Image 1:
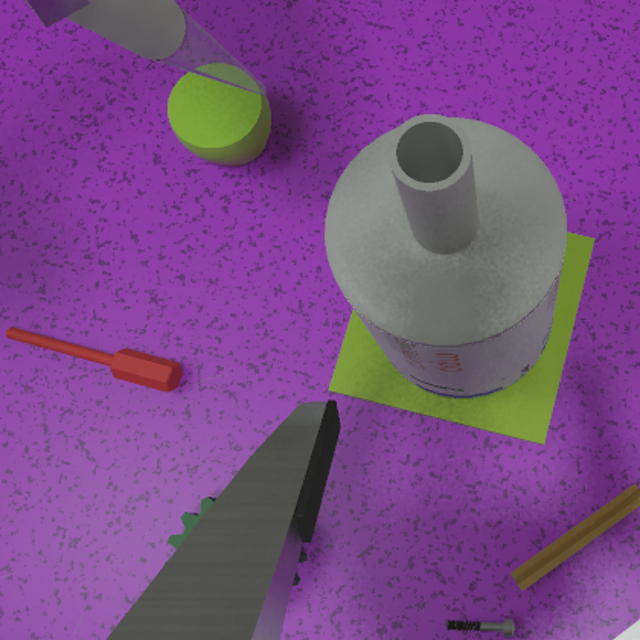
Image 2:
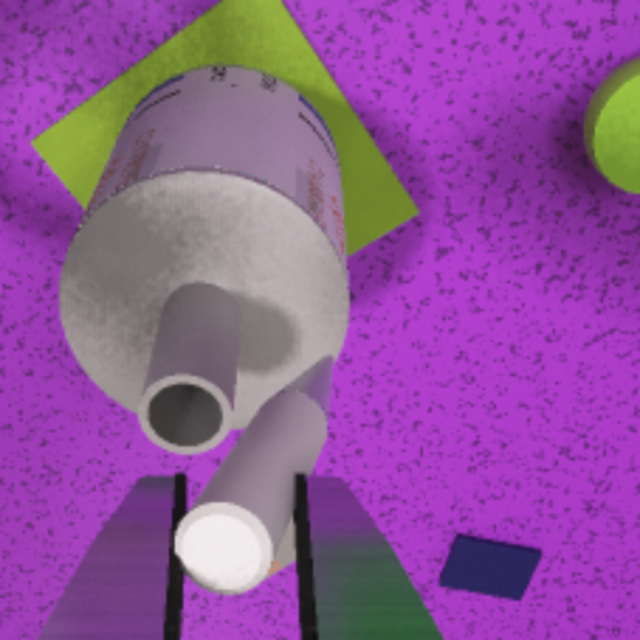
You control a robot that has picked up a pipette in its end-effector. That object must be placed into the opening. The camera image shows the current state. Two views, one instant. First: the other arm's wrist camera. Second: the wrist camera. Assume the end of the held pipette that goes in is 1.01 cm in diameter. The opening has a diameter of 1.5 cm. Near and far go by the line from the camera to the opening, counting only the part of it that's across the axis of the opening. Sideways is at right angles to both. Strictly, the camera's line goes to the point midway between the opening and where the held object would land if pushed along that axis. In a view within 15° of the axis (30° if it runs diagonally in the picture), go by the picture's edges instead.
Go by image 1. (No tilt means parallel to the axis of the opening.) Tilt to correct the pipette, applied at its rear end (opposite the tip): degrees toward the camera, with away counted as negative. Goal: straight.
-14°

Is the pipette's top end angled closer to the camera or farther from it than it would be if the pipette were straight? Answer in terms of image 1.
It's angled closer to the camera.

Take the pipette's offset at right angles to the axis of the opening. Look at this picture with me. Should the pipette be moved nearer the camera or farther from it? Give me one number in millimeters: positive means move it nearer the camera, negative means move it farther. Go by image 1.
+19 mm

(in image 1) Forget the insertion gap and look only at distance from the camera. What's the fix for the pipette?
Move it toward the camera.

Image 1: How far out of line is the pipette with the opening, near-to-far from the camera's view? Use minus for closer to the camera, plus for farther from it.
+19 mm

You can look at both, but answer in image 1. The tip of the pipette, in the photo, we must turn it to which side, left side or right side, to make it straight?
left

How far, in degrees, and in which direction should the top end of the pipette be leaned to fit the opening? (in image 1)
12° to the right

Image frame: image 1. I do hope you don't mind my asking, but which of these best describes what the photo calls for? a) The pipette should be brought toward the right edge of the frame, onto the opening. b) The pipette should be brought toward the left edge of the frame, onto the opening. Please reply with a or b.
a
